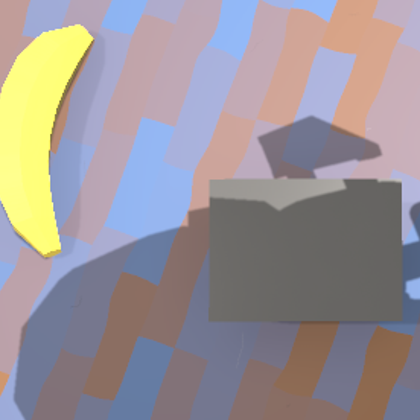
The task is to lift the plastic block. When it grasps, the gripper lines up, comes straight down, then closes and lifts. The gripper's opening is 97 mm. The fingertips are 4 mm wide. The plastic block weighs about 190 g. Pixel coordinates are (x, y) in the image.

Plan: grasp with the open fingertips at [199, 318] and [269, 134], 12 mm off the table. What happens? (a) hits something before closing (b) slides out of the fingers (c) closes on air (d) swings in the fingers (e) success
b
